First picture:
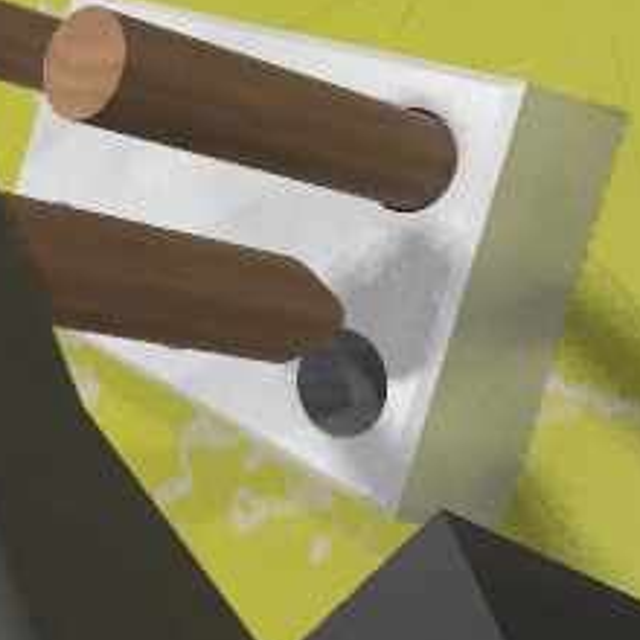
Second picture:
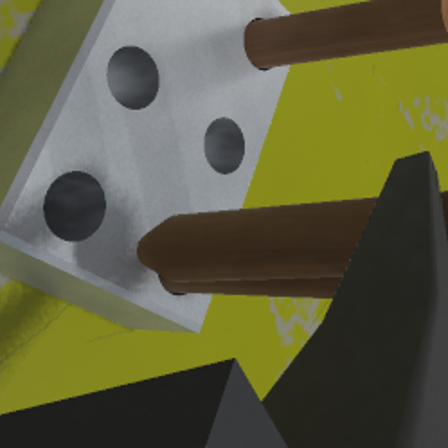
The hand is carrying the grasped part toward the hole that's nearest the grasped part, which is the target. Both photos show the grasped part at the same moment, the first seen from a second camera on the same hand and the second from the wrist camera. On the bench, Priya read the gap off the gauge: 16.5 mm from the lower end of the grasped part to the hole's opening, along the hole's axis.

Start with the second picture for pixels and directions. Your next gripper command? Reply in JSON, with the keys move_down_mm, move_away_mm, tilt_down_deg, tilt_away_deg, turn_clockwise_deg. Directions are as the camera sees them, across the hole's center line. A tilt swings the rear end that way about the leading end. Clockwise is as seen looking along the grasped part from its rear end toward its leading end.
{"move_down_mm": -10.0, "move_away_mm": -7.0, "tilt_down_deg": 3, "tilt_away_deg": -1, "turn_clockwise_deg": 0}
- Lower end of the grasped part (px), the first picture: [322, 317]
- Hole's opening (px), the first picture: [340, 382]
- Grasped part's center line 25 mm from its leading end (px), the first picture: [191, 291]
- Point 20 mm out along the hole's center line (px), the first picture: [251, 370]
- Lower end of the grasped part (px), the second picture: [150, 249]
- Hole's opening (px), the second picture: [75, 206]
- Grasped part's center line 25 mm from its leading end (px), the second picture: [236, 244]
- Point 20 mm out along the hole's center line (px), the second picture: [136, 204]
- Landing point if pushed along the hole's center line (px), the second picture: [100, 249]
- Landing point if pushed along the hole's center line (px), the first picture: [395, 330]
